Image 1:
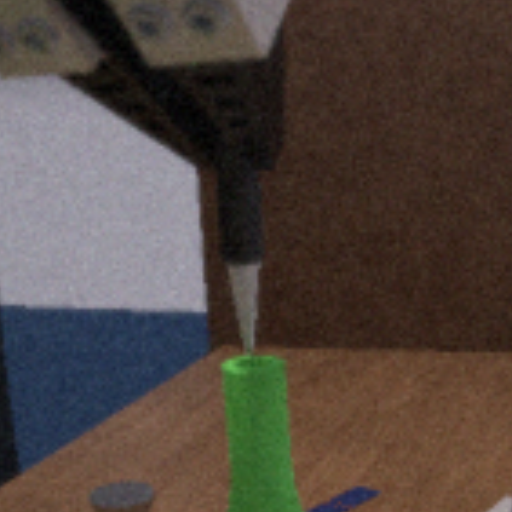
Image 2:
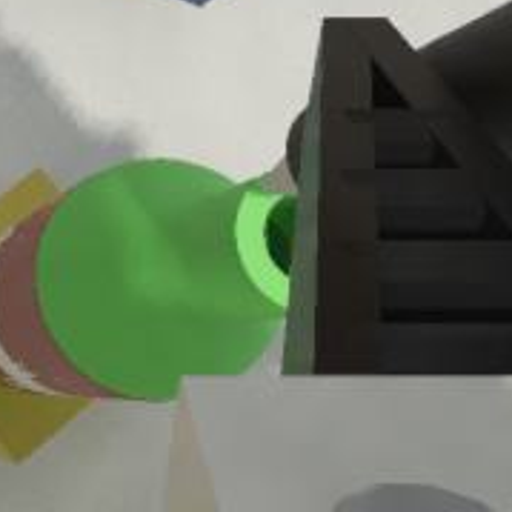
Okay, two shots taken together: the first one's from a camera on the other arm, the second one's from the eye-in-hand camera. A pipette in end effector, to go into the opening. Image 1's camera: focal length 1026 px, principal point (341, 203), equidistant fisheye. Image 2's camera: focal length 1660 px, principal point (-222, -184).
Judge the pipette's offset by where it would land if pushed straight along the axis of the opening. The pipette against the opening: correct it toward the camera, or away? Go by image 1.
toward the camera

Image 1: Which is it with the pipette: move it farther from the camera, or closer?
Move it closer to the camera, 4.2 mm.

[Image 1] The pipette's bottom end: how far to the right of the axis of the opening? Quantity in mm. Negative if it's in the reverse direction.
-0.5

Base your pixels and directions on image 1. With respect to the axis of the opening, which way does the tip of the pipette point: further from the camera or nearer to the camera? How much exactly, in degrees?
0 degrees

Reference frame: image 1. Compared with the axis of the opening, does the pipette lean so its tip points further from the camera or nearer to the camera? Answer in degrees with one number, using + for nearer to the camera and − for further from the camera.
0
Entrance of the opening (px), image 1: (253, 363)
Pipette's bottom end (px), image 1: (249, 356)
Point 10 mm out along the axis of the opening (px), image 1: (249, 302)
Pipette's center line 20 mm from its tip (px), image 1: (241, 234)
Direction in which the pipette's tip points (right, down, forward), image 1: [0.05, 0.99, 0.11]
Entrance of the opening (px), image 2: (310, 237)
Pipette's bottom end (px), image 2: (268, 186)
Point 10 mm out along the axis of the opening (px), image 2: (359, 224)
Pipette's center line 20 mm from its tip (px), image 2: (367, 147)
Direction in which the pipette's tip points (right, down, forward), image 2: [0.00, 0.32, 0.95]
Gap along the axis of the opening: 0.2 mm
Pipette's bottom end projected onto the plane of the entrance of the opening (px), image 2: (267, 186)
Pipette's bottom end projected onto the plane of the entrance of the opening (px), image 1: (249, 356)
